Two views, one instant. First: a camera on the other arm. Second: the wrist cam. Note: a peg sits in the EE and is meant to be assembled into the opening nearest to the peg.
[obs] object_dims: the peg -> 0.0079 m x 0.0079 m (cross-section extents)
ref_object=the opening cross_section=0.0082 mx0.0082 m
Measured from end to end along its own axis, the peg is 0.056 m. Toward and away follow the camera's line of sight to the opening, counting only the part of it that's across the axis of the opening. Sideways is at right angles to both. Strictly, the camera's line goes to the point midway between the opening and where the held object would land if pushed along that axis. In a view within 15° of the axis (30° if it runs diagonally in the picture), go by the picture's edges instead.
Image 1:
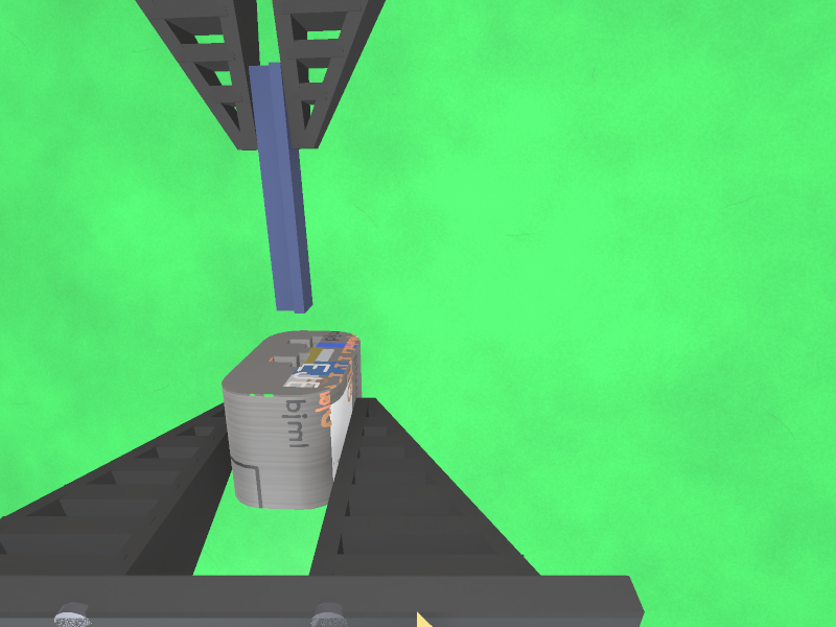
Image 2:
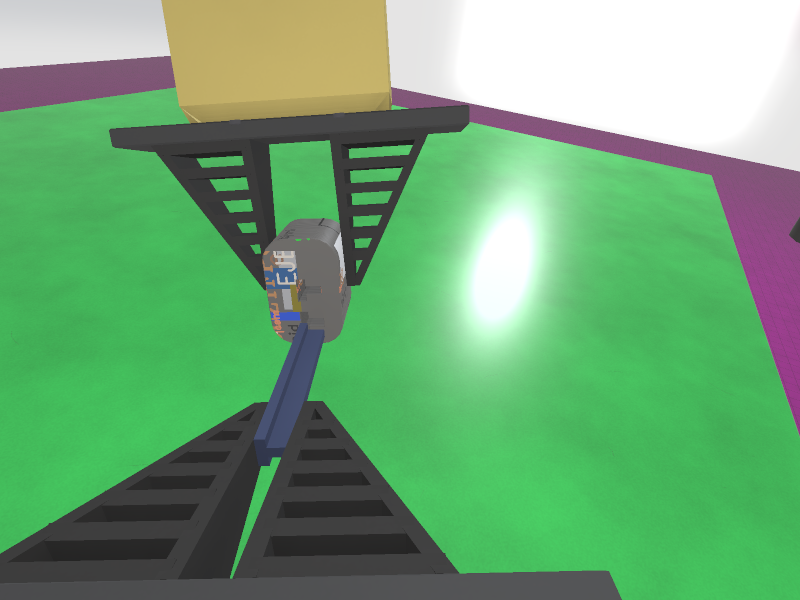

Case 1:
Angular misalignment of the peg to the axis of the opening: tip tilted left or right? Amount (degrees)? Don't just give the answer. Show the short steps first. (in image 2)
Tip at [312, 333]
50 mm back along its center line: [279, 434]
If it were straight, that would be at [272, 434]
The difference has a component of 6.3 px right
At about 4.23 px/mm, that's 6.3 / 4.23 = 1.5 mm
Its tail end leans asin(1.5 / 50) = 2° that way, so its tip points left
Answer: left, 2°

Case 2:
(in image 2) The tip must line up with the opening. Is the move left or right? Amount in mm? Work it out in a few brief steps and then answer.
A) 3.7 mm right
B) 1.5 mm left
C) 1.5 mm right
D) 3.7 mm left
Tip at [312, 333], opening at [312, 322]
Gap along the axis ≈ 8.8 mm
Pushed straight in, it lands at [317, 321]
Its miss has a component of 4.3 px right
Scale that way ≈ 2.83 px/mm
Offset = 4.3 / 2.83 = 1.5 mm
Answer: B

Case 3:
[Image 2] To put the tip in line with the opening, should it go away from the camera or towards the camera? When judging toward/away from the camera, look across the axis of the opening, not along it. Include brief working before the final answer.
Image 2: tip at [312, 333], opening at [312, 322]
Image 1: tip at [293, 309], opening at [303, 341]
Let g be the gap along the axis, d the offset away from image 2's camera, and s the offset to the right in image 2
s ≈ 1.5 mm
In image 2 it looks 3.4 mm out along the axis: 0.5 g + 0.87 d - 0.01 s = 3.4
In image 1 it looks 8.3 mm out along the axis: 0.94 g + 0.25 d + 0.22 s = 8.3
Solving: g = 8.8 mm, d = -1.1 mm
Answer: away

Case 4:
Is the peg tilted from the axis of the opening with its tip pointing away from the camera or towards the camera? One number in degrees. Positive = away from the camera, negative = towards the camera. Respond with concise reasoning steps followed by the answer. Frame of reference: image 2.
If it were straight, the peg would be seen about 31° from end-on
It's seen about 30° from end-on
Its tail end leans 31 - 30 = 1° towards the camera, so its tip points away from the camera
Answer: 1
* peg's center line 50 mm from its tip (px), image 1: [271, 95]
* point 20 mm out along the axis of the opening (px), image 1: [298, 265]
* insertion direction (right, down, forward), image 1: [-0.01, 0.96, 0.29]
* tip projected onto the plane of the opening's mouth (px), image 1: [295, 341]

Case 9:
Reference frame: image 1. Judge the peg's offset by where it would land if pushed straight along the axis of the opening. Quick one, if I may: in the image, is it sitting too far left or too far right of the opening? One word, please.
left

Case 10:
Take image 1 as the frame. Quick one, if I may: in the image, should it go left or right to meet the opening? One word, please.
right
